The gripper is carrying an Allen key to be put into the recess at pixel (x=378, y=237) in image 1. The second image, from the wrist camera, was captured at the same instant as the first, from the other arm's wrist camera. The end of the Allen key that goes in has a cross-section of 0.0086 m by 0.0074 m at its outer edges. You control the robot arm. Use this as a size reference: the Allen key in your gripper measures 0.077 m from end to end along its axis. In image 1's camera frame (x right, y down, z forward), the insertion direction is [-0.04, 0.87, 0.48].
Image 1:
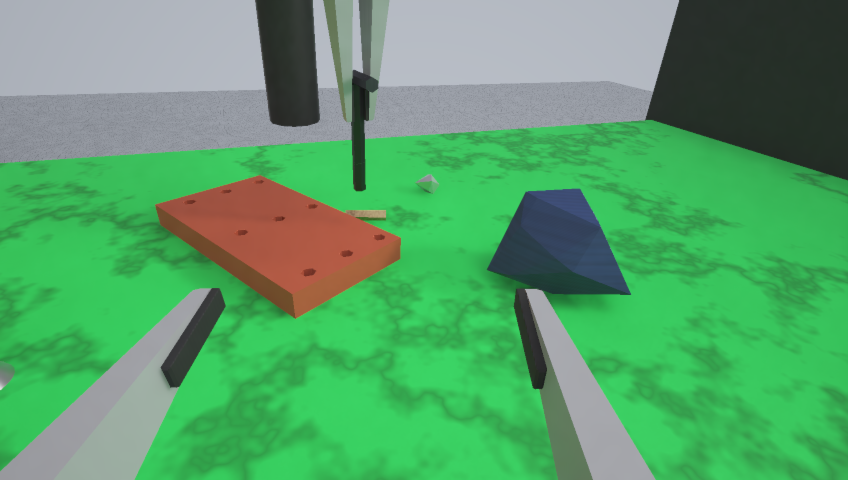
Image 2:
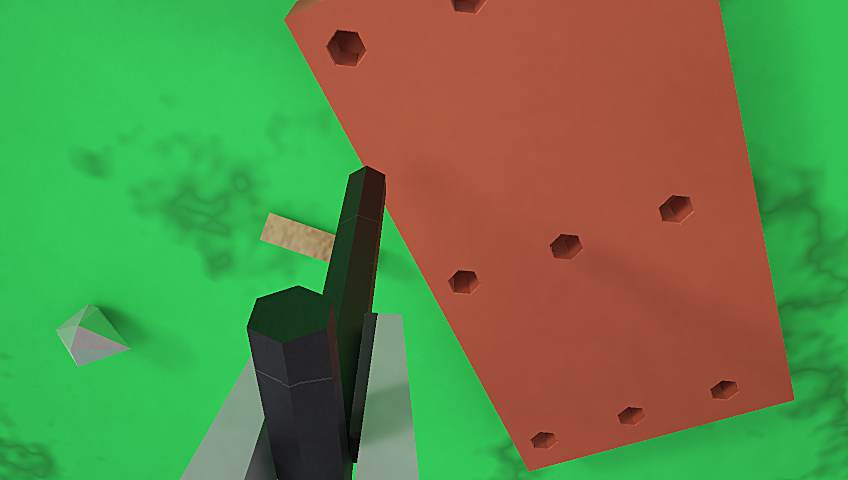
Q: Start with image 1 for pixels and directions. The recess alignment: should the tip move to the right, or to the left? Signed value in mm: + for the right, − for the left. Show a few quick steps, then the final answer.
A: Tip at (359, 189), recess at (378, 237)
Gap along the axis ≈ 28.5 mm
Pushed straight in, it lands at (360, 226)
Its miss has a component of 18.0 px to the left
Scale that way ≈ 1.43 px/mm
Offset = 18.0 / 1.43 = 12.6 mm
So: 12.6

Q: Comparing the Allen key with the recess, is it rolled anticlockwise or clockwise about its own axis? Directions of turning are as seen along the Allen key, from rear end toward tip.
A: clockwise

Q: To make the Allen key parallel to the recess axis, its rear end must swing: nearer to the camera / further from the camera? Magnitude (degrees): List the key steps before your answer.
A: If it were straight, the Allen key would be seen about 67° from end-on
It's seen about 68° from end-on
Its rear end leans 68 - 67 = 1° further from the camera, so its tip points nearer to the camera
So: nearer, 1°

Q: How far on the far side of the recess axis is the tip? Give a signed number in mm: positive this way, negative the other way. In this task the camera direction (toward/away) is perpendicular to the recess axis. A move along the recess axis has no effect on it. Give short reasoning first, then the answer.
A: Image 1: tip at (359, 189), recess at (378, 237)
Image 2: tip at (368, 182), recess at (346, 49)
Let g be the gap along the axis, d the offset away from image 1's camera, and s the offset to the right in image 1
s ≈ -12.6 mm
In image 1 it looks 32.5 mm out along the axis: 0.88 g + 0.48 d + 0.01 s = 32.5
In image 2 it looks 23.6 mm out along the axis: 0.31 g + 0.95 d + 0.03 s = 23.6
Solving: g = 28.4 mm, d = 16.0 mm
So: 16.0

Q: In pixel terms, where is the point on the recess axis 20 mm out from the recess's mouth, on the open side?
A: (378, 210)

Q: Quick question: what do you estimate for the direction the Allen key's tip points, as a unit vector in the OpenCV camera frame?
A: [-0.04, 0.88, 0.47]

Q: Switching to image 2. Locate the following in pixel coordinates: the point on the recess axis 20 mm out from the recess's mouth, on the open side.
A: (336, 78)

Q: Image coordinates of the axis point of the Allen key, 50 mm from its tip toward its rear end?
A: (339, 347)

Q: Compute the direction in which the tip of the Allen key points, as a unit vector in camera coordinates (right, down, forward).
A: [0.01, -0.55, 0.83]

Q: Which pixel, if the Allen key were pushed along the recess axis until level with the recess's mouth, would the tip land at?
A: (377, 127)

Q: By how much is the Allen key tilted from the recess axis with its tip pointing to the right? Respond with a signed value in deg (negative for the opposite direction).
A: 0
